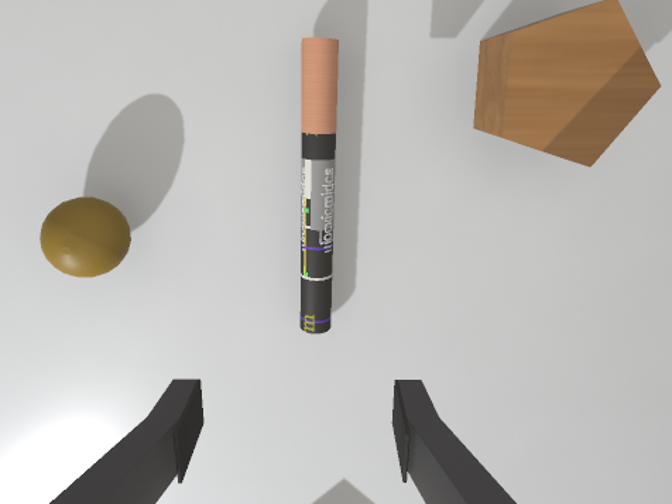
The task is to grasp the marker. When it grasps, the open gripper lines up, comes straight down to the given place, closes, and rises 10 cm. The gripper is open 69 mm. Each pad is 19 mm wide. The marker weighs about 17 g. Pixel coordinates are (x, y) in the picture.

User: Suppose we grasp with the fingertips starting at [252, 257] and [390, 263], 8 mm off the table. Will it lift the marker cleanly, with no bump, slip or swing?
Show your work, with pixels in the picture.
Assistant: Way in: clear.
The fingers overlap it by 8 mm from their tips.
Width at the pads: 16 mm
Once gripped, the pads press on it about 5° from head-on.
Weight: about 17 g
Center of mass: [317, 194], 33 mm horizontally from the middle of where it's gripped
The pads can hold that.
Answer: Yes.
